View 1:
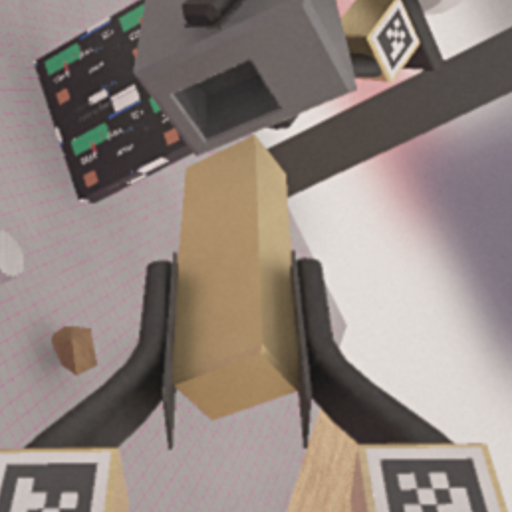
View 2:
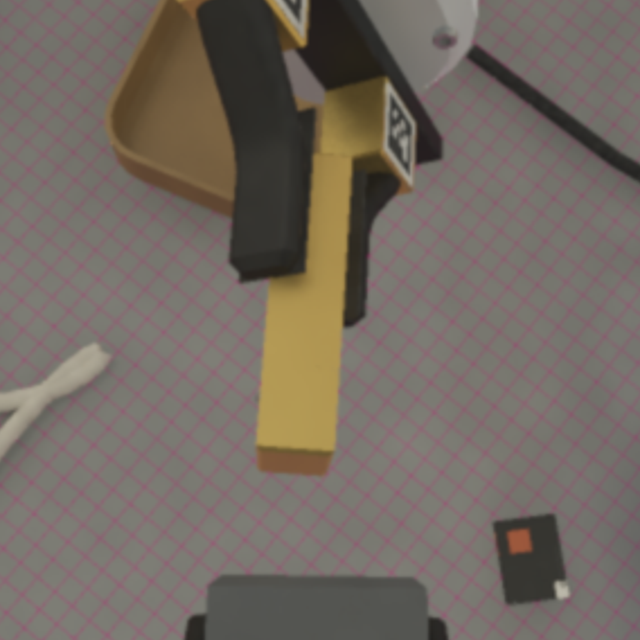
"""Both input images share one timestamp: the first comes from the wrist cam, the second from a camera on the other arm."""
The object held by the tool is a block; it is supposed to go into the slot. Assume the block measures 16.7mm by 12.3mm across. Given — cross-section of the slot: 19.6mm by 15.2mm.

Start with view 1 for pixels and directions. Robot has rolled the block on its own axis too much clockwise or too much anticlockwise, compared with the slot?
anticlockwise

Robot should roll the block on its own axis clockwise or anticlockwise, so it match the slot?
clockwise

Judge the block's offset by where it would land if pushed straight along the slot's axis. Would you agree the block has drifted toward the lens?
No

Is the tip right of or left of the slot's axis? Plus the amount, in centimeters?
0.17 cm right

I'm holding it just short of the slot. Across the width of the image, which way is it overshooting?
To the right.

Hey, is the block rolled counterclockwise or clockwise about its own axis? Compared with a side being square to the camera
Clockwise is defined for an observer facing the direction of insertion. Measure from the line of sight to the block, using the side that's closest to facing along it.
counterclockwise

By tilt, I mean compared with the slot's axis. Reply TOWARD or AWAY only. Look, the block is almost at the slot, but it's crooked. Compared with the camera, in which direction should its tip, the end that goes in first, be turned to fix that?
TOWARD

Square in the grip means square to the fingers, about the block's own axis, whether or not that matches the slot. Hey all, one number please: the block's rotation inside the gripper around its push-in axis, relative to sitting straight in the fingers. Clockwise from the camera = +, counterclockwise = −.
-30.8°

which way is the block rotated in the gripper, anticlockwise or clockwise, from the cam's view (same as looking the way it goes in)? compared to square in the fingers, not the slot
anticlockwise
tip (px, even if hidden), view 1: [235, 168]
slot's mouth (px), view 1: [226, 102]
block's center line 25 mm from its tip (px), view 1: [235, 255]
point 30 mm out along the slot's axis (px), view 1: [227, 193]
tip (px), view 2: [293, 464]
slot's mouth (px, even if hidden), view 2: [304, 592]
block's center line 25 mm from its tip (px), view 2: [303, 323]
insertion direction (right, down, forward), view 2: [-0.01, 0.97, -0.22]
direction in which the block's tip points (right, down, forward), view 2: [-0.06, 0.98, -0.21]
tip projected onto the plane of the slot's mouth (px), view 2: [290, 592]
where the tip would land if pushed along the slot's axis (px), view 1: [234, 108]

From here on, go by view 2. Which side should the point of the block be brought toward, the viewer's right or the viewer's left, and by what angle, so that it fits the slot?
The viewer's right, 2.7°
